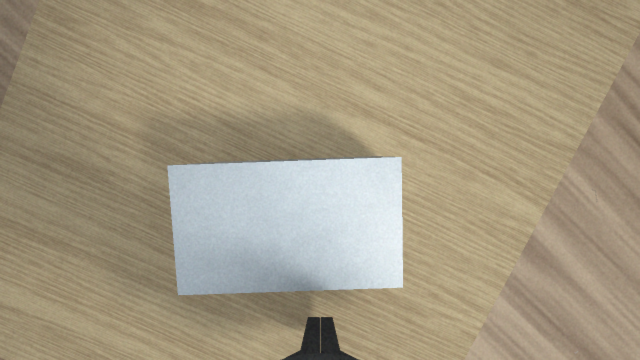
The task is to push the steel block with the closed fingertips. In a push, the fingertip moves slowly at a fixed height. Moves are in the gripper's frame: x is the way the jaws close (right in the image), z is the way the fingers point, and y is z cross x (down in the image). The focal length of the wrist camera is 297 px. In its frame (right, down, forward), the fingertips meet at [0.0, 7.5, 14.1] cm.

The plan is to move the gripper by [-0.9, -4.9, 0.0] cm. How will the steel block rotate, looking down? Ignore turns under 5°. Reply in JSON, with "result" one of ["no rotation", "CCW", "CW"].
{"result": "no rotation"}
